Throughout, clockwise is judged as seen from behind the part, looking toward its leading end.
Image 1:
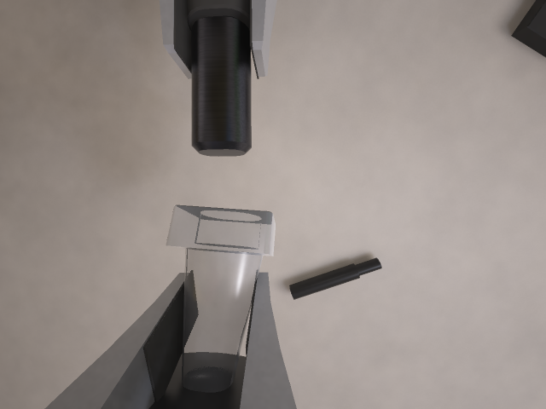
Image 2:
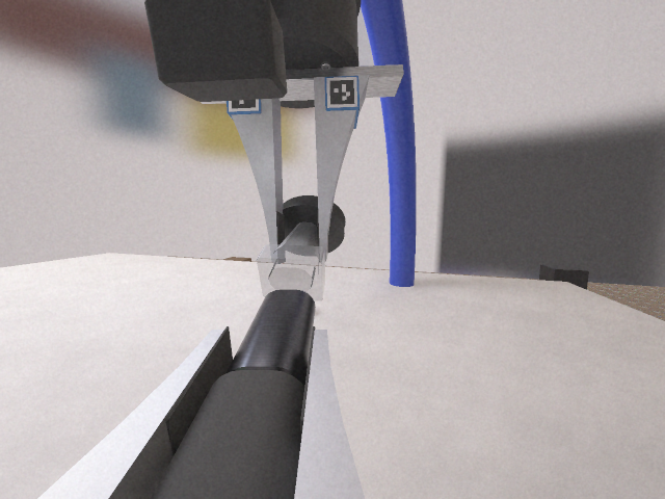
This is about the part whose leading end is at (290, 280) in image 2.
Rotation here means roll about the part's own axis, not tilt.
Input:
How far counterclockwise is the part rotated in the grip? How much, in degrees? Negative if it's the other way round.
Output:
2
